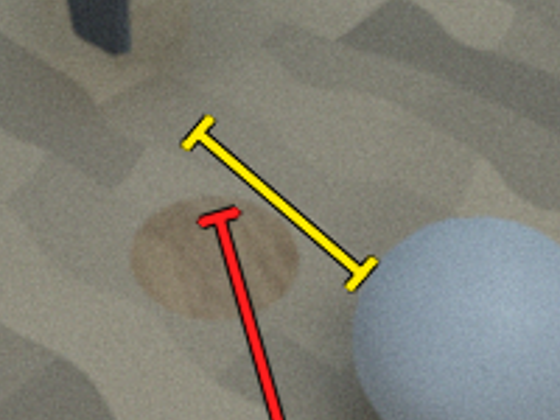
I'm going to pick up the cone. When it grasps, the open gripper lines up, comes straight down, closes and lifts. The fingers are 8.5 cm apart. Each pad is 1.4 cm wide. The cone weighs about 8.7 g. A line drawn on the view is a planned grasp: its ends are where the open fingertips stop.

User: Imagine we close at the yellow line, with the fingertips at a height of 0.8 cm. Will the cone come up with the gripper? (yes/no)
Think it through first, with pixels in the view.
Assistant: Open fingertips: [197, 132] and [361, 273]
Way in: clear.
Between the pads: nothing. They close 0.3 cm short of it.
Answer: no
